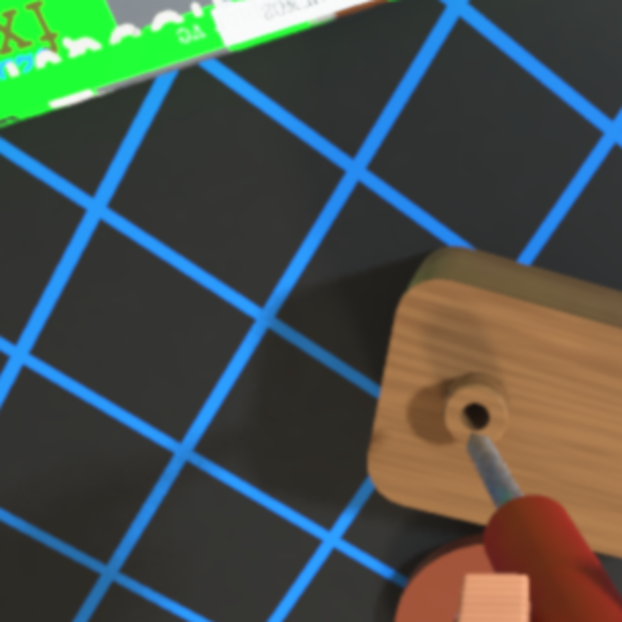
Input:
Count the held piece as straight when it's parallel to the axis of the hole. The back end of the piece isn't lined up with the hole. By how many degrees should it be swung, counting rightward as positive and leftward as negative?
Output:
-15°
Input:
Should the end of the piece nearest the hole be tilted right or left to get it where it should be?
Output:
right
